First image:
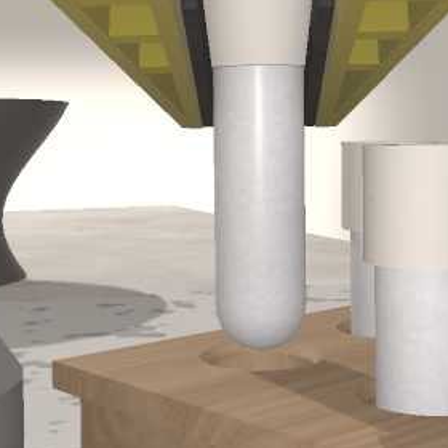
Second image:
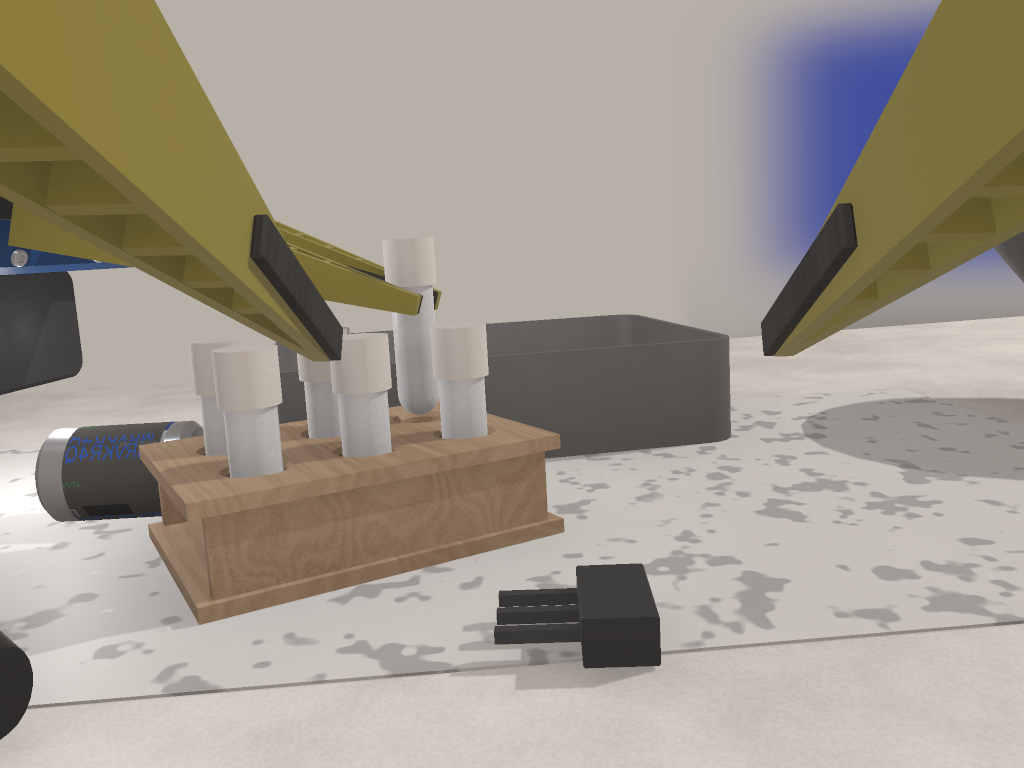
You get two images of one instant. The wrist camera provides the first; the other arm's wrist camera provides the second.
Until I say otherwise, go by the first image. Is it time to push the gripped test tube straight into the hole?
Yes. It's lined up and straight, so push it straight in.
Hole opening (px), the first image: (261, 355)
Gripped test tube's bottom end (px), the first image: (261, 348)
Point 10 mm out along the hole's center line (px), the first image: (260, 279)
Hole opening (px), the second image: (421, 417)
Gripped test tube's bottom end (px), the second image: (420, 413)
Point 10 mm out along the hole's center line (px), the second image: (418, 382)
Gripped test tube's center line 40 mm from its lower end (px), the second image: (410, 274)
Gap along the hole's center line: 1.0 mm
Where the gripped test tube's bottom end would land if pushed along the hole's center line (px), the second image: (420, 417)
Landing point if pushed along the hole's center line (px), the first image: (261, 355)
